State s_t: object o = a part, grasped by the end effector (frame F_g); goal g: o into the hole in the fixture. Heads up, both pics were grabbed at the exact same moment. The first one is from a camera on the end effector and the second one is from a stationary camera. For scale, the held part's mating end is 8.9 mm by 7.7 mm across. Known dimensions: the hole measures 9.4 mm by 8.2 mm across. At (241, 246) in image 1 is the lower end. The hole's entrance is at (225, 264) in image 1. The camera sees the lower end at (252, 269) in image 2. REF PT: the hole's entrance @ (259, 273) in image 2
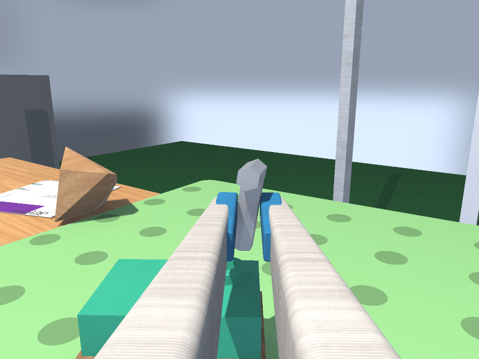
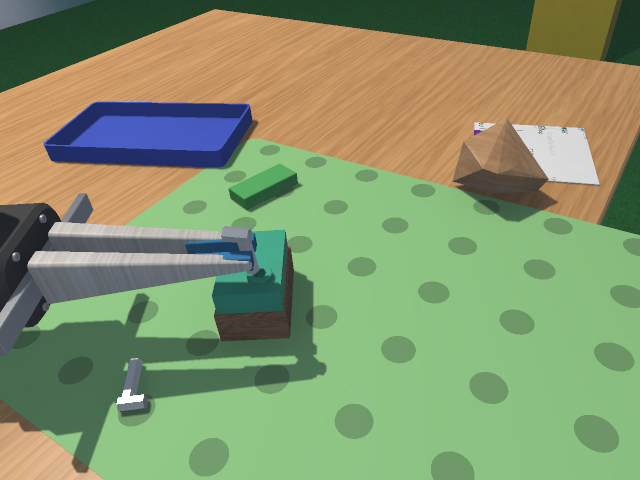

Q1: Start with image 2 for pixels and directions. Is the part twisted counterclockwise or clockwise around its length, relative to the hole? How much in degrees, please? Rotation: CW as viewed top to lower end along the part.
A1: Clockwise, 12 degrees
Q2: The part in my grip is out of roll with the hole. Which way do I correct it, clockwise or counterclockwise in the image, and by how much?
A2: Counterclockwise, by 12°.
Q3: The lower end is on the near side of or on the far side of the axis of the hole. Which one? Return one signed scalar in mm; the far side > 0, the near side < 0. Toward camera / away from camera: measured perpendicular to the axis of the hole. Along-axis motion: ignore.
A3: -6
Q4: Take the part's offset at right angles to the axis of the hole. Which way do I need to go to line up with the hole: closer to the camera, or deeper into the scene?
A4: Deeper into the scene.
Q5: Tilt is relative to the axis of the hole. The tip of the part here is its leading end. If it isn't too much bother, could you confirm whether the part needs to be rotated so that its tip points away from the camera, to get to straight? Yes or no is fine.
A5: No
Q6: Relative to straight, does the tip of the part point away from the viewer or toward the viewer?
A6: away
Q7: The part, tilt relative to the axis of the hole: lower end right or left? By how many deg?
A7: Right, 3 degrees
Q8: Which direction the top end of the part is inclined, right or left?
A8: It is inclined to the left.
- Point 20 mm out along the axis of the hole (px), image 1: (225, 217)
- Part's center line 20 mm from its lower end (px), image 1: (249, 198)
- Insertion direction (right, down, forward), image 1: [0.00, 0.97, 0.25]
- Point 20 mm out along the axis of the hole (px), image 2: (254, 248)
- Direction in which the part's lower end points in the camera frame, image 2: [0.10, 0.67, 0.74]
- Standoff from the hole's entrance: 9 mm
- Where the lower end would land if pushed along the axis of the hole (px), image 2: (254, 280)
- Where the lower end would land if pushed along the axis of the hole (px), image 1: (241, 267)
